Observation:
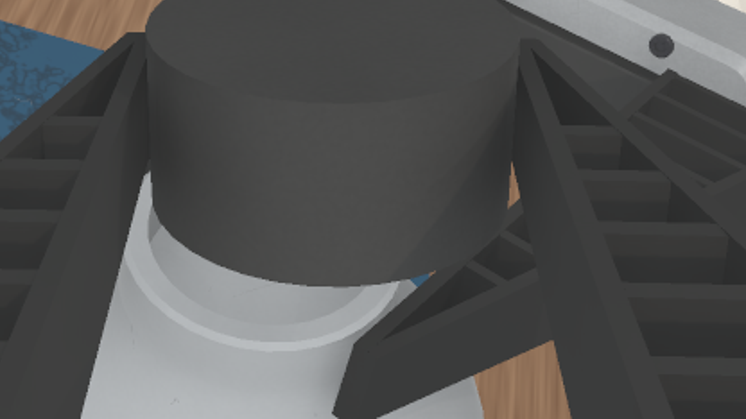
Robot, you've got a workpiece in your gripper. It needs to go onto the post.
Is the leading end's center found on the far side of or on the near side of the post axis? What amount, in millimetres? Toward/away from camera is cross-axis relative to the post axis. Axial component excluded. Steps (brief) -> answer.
Leading end at (329, 188), post at (264, 230)
Gap along the axis ≈ 18.2 mm
Pushed straight on, it lands at (310, 283)
Its miss has a component of 43.0 px to the near side
Scale that way ≈ 5.43 px/mm
Offset = 43.0 / 5.43 = 7.9 mm
=> 7.9 mm to the near side
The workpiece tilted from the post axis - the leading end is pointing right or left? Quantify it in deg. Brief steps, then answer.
Leading end at (329, 188)
20 mm back along its center line: (331, 45)
If it were straight, that would be at (353, 70)
The difference has a component of 25.3 px left
At about 8.24 px/mm, that's 25.3 / 8.24 = 3.1 mm
Its back end leans asin(3.1 / 20) = 9° that way, so its leading end points right
=> 9° right
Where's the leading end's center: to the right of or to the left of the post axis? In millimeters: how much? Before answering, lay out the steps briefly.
Leading end at (329, 188), post at (264, 230)
Gap along the axis ≈ 18.2 mm
Pushed straight on, it lands at (310, 283)
Its miss has a component of 54.3 px right
Scale that way ≈ 7.2 px/mm
Offset = 54.3 / 7.2 = 7.5 mm
=> 7.5 mm right
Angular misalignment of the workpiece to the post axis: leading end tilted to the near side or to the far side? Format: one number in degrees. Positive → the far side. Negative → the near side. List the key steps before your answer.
Leading end at (329, 188)
20 mm back along its center line: (331, 45)
If it were straight, that would be at (353, 70)
The difference has a component of 26.7 px to the far side
At about 5.17 px/mm, that's 26.7 / 5.17 = 5.2 mm
Its back end leans asin(5.2 / 20) = 15° that way, so its leading end points to the near side
=> -15
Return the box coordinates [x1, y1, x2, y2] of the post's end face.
[127, 136, 399, 342]
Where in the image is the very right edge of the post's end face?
(399, 256)
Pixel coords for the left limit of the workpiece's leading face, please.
(155, 179)
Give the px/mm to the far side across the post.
5.2
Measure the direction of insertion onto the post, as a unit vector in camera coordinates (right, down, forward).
[-0.13, 0.80, 0.58]
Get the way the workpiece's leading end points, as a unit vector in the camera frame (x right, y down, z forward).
[-0.01, 0.94, 0.34]
